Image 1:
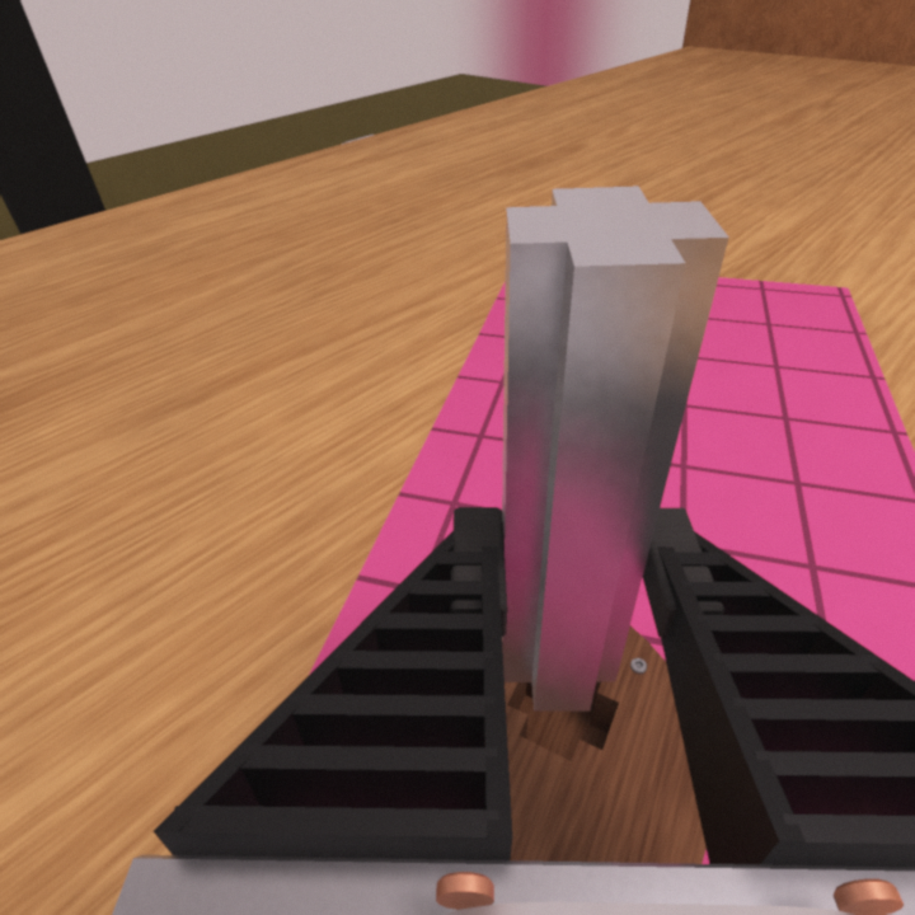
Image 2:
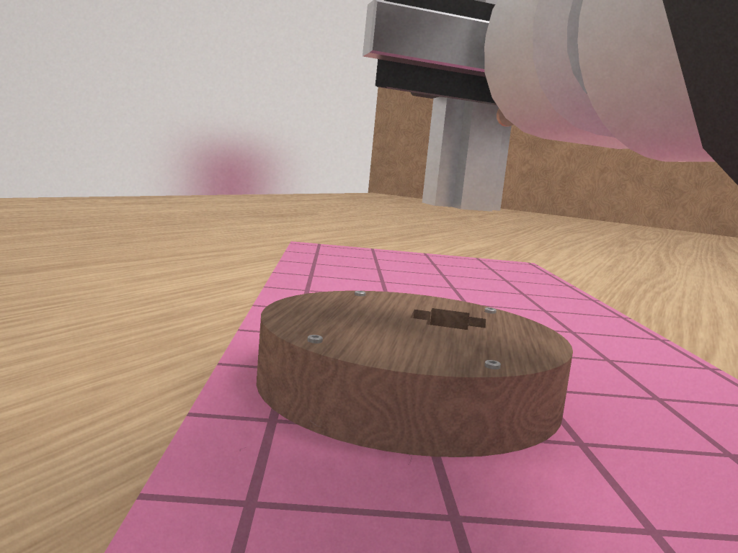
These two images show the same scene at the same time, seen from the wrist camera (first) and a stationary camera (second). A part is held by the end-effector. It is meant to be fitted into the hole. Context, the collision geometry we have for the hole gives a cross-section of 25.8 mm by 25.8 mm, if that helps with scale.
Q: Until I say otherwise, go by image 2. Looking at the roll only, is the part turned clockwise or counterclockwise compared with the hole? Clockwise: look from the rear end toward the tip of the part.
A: counterclockwise
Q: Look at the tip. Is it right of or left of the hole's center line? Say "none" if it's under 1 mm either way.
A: none
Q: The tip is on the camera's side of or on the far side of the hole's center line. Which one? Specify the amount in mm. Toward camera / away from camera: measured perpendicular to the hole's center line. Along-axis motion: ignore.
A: camera's side, 12 mm
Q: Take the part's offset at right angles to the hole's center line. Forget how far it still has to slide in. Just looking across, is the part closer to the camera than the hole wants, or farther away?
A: closer
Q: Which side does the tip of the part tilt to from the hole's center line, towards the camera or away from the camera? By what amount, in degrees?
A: 0°
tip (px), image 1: (556, 657)
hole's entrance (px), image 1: (563, 703)
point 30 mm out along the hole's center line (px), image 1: (573, 639)
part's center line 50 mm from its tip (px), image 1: (577, 482)
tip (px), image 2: (460, 206)
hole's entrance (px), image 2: (448, 318)
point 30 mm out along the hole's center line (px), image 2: (459, 233)
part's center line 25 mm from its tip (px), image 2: (470, 127)
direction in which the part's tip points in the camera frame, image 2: [-0.09, 0.98, 0.18]
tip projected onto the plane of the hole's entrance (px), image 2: (446, 326)
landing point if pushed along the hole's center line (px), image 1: (545, 744)
